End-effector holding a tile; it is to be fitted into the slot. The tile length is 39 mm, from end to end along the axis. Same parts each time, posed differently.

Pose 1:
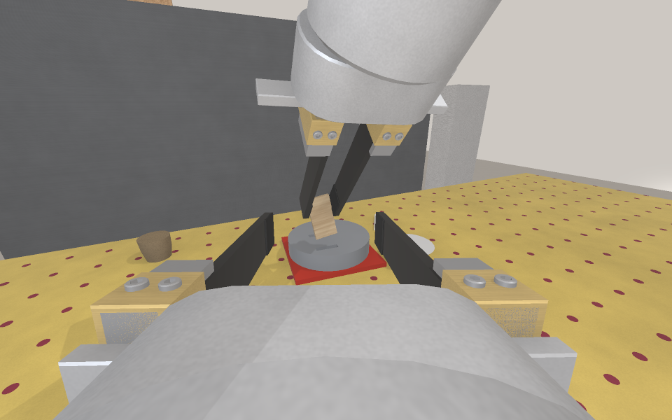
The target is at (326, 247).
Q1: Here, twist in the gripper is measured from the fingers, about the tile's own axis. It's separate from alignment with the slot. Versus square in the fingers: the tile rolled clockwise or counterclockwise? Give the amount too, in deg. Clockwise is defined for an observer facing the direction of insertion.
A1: 1° clockwise
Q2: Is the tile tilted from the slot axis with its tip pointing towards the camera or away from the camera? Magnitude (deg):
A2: 3° towards
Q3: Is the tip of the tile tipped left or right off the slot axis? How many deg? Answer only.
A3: 11° right
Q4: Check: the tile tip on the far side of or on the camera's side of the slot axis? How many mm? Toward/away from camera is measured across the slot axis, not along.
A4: 0.2 mm to the camera's side

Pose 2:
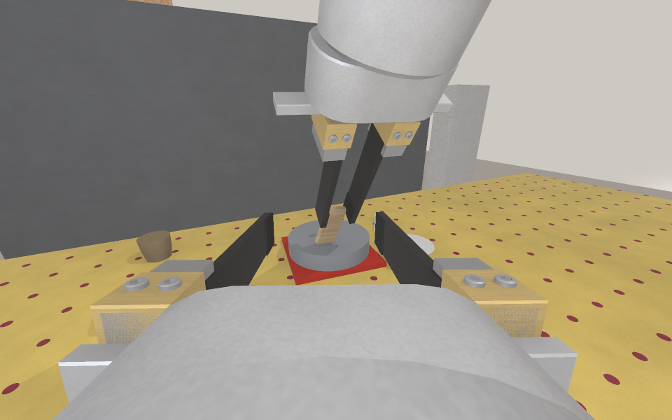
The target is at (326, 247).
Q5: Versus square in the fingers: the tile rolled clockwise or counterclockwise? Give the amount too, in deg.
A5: 16° counterclockwise
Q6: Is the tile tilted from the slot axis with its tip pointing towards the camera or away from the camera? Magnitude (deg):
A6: 4° away
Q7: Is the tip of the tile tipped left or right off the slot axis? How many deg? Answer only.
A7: 19° left
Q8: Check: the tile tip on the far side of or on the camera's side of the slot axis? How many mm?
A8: 3.9 mm to the far side

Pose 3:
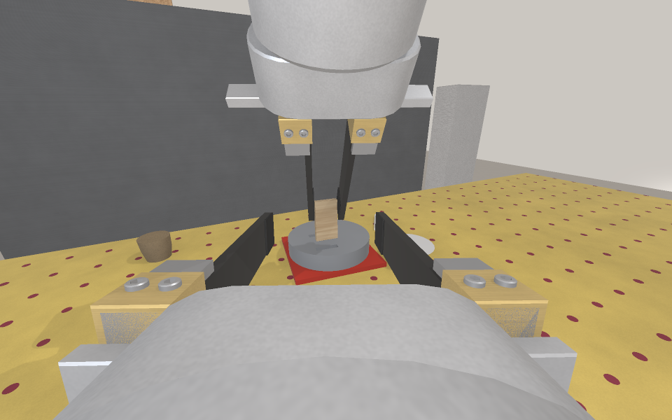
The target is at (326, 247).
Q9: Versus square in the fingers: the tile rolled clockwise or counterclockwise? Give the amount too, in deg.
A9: 13° counterclockwise
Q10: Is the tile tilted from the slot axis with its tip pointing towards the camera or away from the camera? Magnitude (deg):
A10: 0°
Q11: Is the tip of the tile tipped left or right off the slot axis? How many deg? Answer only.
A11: 0°
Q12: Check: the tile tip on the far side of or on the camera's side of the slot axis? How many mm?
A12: 0.2 mm to the camera's side

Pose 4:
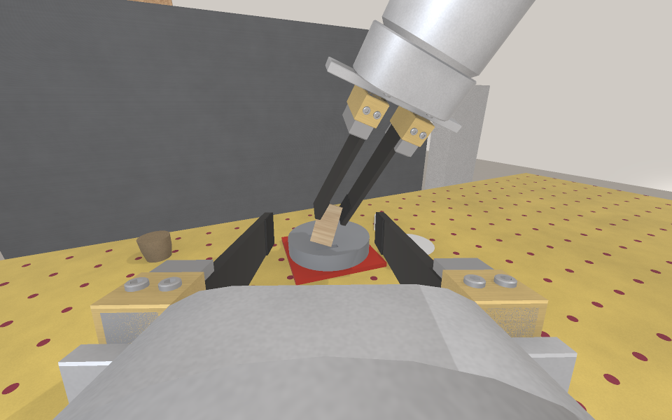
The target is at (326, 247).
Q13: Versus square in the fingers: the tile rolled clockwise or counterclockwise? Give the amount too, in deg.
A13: 22° clockwise
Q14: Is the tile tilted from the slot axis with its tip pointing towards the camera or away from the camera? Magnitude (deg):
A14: 16° towards
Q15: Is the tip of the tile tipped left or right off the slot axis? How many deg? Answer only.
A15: 18° left
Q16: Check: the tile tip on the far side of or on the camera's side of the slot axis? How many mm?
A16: 1.4 mm to the camera's side

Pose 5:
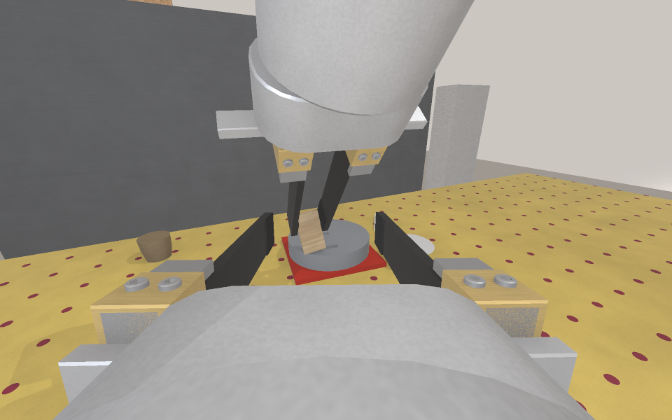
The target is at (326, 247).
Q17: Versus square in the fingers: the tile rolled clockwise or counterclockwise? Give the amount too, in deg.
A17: 2° clockwise
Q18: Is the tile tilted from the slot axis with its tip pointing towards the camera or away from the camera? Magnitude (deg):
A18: 0°
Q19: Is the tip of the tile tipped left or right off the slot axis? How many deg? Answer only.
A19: 10° right
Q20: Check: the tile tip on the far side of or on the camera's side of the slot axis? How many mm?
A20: 8.5 mm to the camera's side

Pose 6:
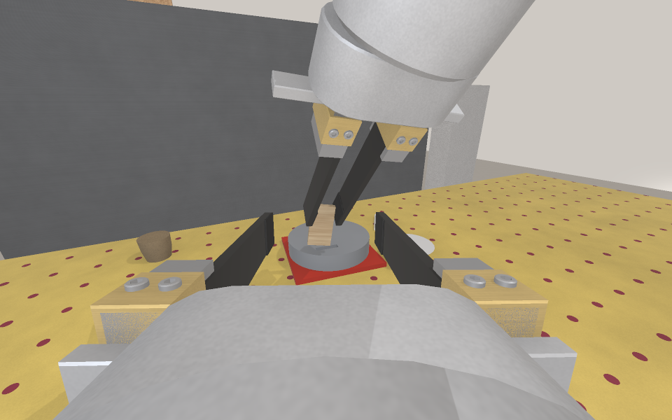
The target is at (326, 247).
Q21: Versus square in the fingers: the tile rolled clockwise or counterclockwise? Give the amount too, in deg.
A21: 10° clockwise
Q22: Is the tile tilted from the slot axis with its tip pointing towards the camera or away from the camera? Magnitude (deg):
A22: 1° away
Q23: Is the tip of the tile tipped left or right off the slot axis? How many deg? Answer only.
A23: 8° left
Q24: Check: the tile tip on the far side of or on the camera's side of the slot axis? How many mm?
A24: 9.1 mm to the camera's side

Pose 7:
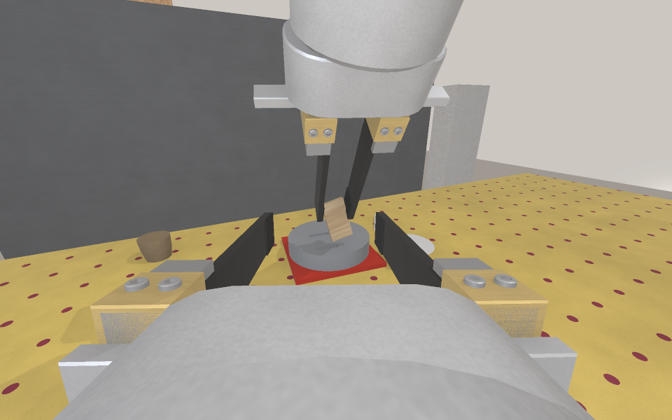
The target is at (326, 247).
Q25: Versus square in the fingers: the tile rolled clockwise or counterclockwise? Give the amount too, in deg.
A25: 7° counterclockwise
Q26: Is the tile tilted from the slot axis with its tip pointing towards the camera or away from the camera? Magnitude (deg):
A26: 3° away
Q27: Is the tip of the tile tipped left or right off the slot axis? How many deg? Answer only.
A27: 14° right
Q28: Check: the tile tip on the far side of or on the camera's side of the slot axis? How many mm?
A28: 3.7 mm to the far side

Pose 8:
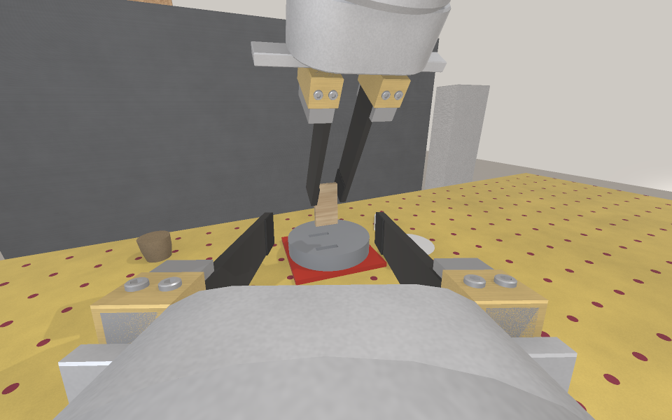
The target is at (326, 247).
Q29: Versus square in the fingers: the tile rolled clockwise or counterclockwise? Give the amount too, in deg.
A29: 0°
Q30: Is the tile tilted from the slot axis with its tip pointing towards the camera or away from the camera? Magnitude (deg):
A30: 0°
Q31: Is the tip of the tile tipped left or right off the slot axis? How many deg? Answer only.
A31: 0°
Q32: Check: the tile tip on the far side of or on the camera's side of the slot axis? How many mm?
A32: 0.0 mm
